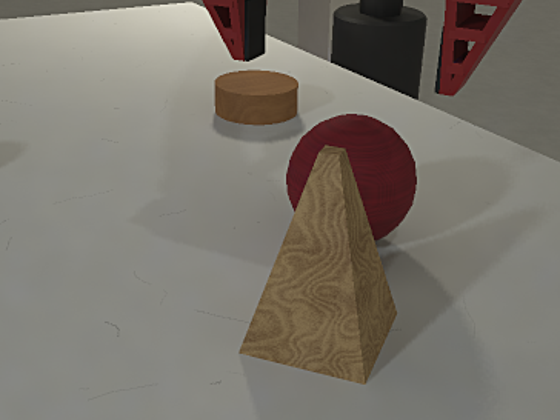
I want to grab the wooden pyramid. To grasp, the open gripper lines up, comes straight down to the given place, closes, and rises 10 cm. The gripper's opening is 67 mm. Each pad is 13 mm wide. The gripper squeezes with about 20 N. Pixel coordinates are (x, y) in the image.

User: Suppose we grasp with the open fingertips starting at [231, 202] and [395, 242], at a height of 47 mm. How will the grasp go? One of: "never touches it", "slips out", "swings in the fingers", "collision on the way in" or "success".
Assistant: success
